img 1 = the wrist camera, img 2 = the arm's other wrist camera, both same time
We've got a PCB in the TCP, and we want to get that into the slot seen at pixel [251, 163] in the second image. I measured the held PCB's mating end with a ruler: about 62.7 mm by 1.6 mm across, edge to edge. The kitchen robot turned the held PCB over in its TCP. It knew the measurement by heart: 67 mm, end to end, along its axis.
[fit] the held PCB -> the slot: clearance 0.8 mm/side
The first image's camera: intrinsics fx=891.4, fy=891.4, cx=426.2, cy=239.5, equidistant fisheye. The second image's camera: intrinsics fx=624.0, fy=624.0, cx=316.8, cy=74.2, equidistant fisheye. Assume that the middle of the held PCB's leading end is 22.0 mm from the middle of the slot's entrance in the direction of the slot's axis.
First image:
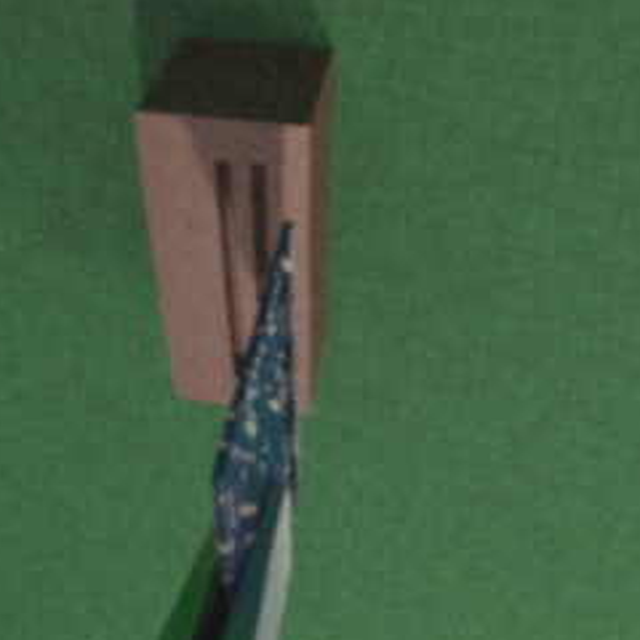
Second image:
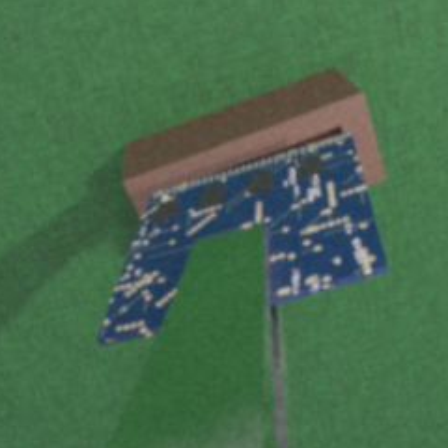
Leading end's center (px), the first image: (292, 361)
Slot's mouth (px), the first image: (263, 285)
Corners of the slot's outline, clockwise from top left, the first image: (249, 163), (266, 164), (275, 383), (262, 382)
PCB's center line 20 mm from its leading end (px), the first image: (278, 426)
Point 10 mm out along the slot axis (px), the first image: (253, 317)
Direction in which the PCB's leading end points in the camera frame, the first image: [0.00, -0.47, 0.88]
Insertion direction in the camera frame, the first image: [0.06, -0.63, 0.77]
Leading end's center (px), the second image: (249, 166)
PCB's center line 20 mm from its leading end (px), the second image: (245, 199)
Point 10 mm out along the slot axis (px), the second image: (257, 176)
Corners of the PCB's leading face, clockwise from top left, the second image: (154, 192), (347, 132), (349, 137), (156, 197)
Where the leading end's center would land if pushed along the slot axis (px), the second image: (238, 138)
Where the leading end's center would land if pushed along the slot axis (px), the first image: (309, 286)
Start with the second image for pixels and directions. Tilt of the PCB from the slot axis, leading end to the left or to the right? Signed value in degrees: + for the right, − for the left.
12
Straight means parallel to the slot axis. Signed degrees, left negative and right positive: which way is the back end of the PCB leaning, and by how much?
-12°
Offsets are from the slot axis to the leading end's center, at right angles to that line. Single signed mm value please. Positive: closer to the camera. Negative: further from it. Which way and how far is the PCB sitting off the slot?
10.3
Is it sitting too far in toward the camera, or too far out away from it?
Too far in toward the camera
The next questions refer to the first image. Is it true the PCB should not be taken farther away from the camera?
No
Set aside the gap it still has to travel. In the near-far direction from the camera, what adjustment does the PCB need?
Move it farther from the camera.
